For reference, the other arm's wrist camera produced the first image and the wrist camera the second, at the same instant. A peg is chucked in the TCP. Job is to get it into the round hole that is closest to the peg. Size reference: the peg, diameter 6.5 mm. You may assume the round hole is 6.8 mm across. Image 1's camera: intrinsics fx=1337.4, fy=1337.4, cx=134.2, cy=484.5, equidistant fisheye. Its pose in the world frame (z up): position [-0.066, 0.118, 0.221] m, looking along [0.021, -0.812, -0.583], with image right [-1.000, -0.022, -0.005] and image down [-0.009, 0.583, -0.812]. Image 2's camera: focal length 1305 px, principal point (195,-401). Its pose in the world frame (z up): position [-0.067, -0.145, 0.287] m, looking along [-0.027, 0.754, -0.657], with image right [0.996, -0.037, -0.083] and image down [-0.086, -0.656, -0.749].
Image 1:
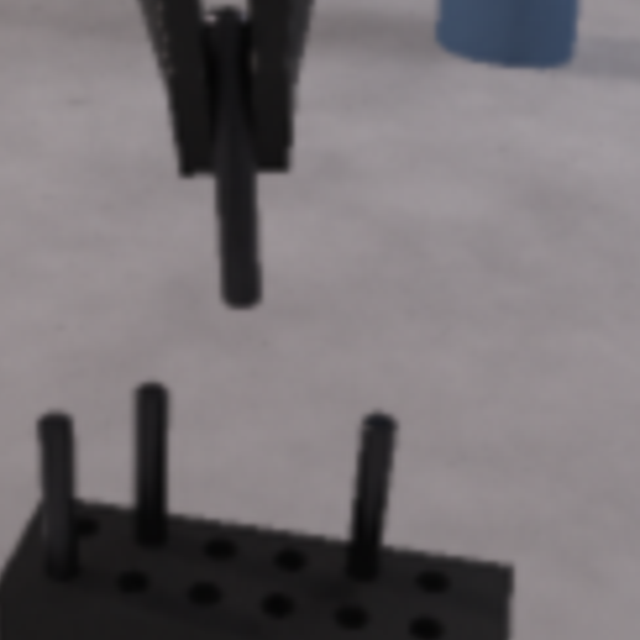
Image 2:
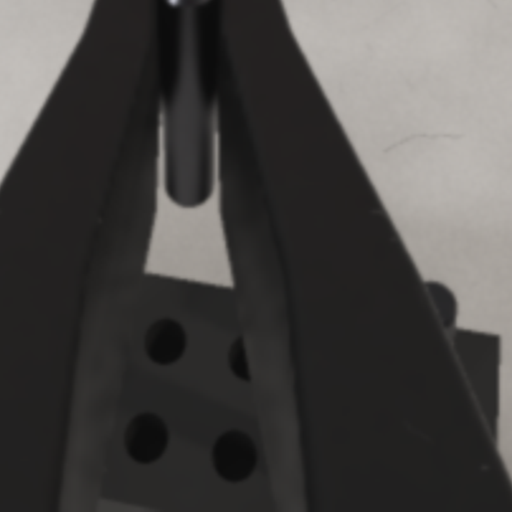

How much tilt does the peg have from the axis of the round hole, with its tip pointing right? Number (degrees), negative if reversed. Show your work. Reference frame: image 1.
Tip at (242,302)
30 mm back along its center line: (232,123)
If it were straight, that would be at (248,123)
The difference has a component of 16.9 px left
At about 6.82 px/mm, that's 16.9 / 6.82 = 2.5 mm
Its rear end leans asin(2.5 / 30) = 5° that way, so its tip points right
Answer: 5

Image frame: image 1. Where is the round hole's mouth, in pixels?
(205,593)

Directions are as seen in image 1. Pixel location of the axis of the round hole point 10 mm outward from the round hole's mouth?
(206,550)

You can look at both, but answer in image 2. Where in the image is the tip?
(189,184)

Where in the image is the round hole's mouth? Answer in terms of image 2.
(249,357)

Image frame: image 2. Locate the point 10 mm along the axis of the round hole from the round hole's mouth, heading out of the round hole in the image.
(246,333)

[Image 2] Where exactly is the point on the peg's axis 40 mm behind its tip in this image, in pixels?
(188,13)

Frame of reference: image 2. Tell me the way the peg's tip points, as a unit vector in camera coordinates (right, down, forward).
[0.00, 0.75, 0.66]

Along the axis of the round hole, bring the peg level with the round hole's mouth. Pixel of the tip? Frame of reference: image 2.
(222,358)

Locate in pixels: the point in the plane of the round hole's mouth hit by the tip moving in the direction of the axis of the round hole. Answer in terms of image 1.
(228,594)
